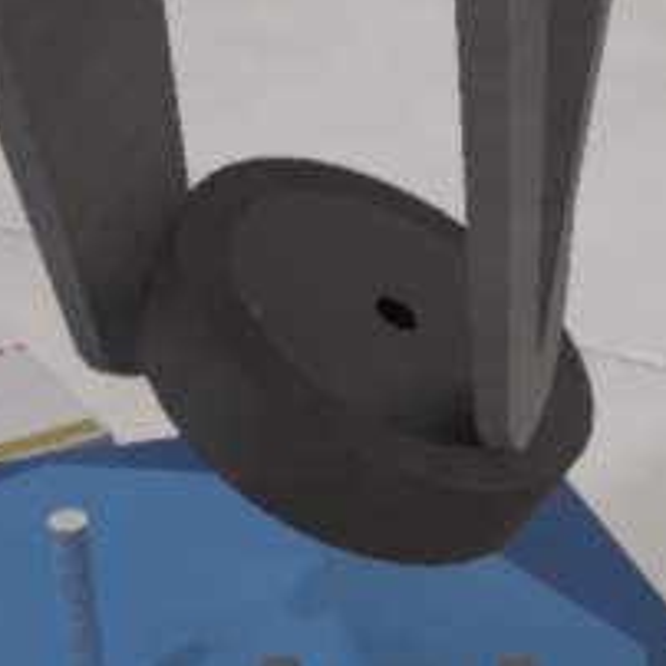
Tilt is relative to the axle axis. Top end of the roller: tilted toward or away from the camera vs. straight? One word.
toward
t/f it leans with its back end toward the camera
true
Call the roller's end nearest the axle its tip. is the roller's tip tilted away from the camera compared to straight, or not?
yes
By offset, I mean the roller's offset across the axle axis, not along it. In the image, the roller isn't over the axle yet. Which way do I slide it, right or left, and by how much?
Left, 23.9 mm
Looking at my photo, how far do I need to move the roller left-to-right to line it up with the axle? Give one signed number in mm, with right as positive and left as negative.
-23.9 mm
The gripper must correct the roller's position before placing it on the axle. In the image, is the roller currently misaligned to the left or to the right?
To the right
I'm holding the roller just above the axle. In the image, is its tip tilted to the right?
No
